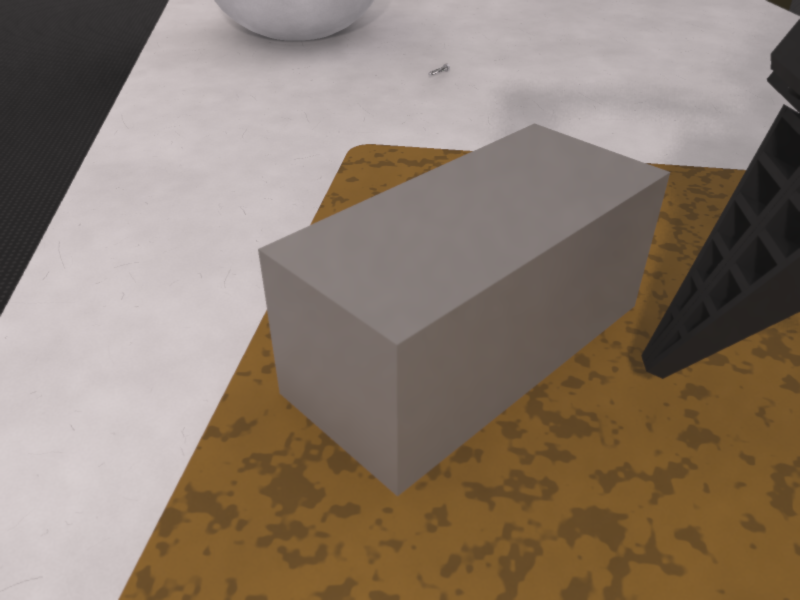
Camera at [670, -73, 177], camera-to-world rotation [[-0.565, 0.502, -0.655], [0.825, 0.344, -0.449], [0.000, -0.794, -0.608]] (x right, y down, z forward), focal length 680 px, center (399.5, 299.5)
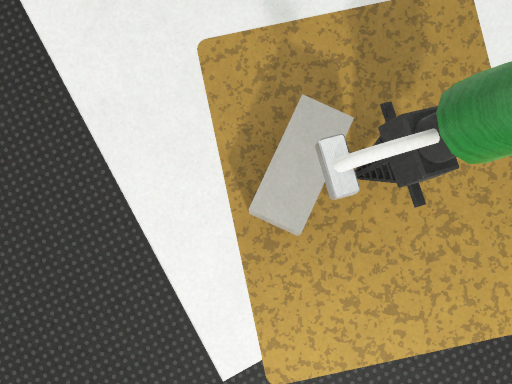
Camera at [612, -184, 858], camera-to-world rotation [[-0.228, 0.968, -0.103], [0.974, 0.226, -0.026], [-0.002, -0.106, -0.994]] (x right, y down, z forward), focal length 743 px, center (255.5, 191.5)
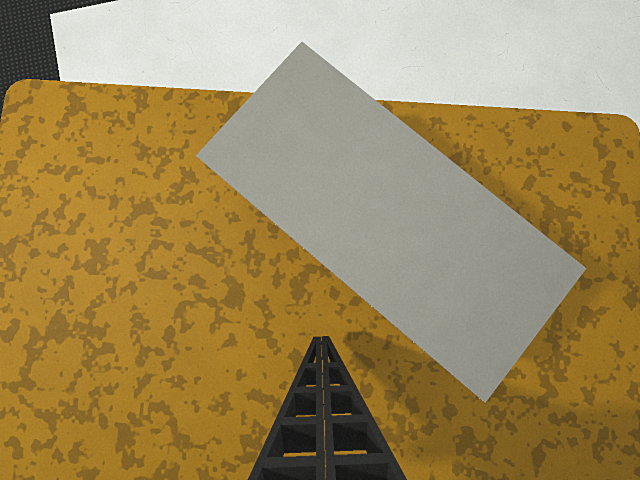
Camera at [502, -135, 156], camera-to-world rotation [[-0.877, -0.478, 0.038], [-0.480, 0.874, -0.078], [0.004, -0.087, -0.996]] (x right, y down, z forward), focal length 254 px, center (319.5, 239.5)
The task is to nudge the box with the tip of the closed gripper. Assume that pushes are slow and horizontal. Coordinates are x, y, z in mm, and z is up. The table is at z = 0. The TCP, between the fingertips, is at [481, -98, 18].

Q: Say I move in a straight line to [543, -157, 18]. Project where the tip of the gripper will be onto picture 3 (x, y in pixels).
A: [274, 191]

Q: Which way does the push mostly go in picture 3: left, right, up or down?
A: up

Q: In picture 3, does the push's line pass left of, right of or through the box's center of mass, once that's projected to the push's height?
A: Left of it

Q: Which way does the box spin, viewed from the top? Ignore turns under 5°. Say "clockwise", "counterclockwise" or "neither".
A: clockwise
